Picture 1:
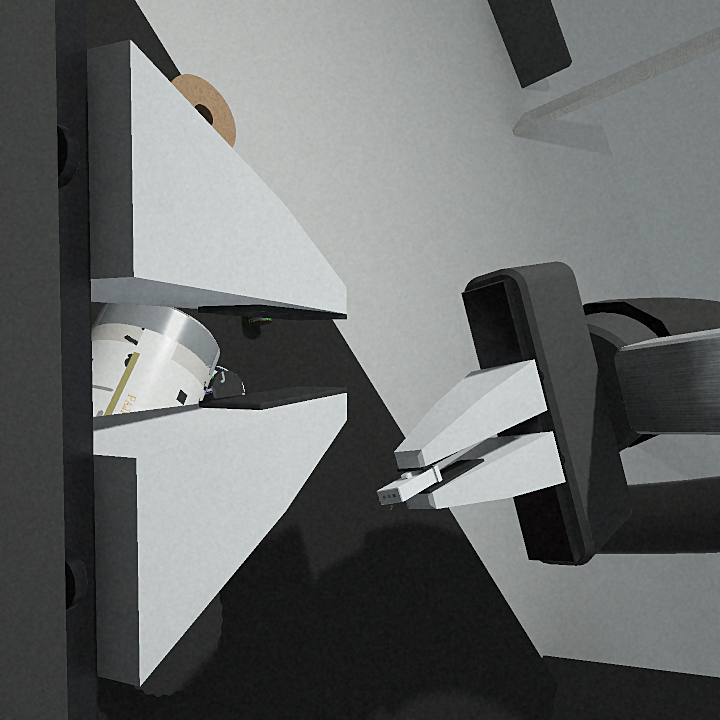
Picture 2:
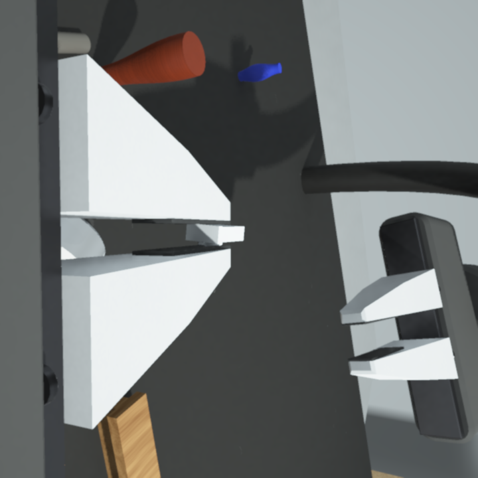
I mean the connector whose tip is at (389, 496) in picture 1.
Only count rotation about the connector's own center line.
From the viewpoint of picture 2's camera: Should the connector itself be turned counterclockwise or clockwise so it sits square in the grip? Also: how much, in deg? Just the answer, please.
6° counterclockwise
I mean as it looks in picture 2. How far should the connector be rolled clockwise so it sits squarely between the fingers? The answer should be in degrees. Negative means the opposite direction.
-6
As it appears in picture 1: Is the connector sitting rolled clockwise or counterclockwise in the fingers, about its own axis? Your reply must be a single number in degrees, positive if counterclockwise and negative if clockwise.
+6
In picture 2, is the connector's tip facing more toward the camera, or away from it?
Away
